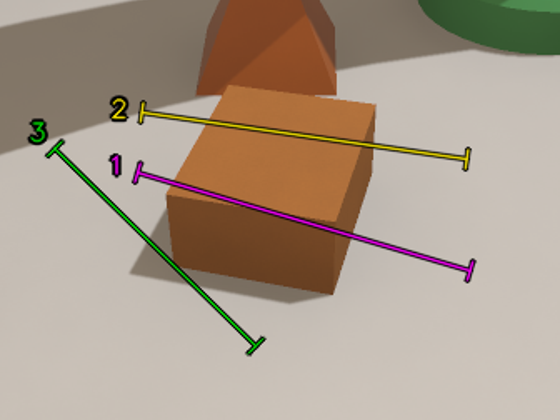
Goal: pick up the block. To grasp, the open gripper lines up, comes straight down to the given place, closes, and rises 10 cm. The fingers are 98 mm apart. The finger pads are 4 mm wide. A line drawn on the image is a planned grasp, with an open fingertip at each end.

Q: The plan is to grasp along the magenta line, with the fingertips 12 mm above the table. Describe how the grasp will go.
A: It's held firmly, and lifts cleanly.
